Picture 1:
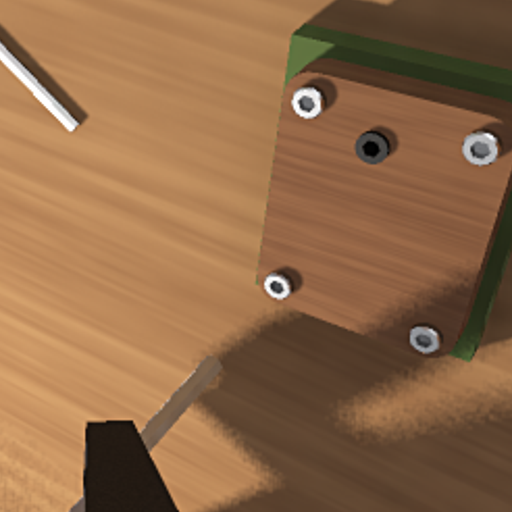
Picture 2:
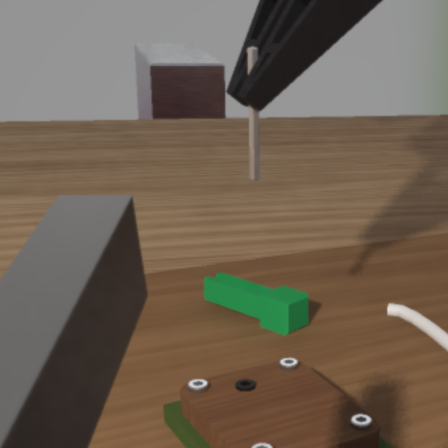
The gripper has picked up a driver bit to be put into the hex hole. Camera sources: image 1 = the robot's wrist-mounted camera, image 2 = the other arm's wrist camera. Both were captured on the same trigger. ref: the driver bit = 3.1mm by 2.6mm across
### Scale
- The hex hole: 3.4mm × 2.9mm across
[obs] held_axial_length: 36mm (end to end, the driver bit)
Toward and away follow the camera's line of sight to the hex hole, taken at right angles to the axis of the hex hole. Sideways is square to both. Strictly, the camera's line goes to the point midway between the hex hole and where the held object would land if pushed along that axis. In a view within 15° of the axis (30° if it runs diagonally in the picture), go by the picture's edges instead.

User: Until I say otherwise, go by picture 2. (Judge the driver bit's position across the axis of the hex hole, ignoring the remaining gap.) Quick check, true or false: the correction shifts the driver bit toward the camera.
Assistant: False
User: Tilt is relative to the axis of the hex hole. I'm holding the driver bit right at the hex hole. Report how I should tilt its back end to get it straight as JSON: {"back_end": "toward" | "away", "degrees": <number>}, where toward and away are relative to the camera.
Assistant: {"back_end": "away", "degrees": 5}
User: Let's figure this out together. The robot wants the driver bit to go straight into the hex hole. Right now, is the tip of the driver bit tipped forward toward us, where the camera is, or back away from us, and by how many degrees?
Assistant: Back away from us, 5 degrees.
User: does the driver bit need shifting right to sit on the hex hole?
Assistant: no
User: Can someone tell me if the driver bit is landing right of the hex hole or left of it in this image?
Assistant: It's landing right of it.
